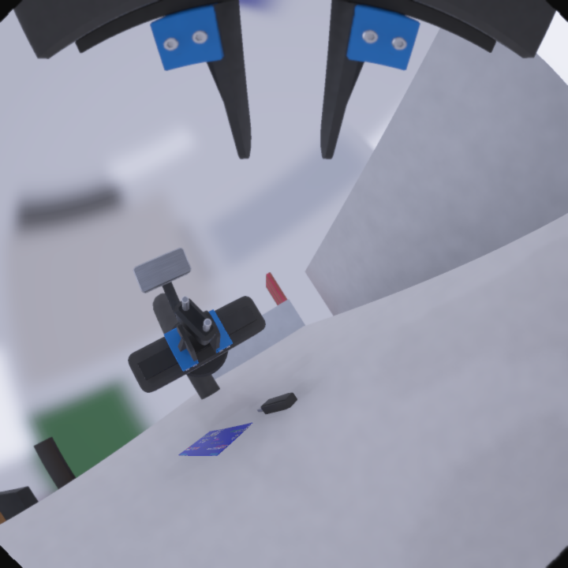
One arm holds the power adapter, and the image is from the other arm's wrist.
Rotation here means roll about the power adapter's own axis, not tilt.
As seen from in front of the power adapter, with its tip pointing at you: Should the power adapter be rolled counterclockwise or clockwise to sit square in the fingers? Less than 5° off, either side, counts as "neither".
Clockwise
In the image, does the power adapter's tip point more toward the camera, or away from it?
Toward
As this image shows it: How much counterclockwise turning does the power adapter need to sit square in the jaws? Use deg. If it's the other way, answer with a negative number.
-17
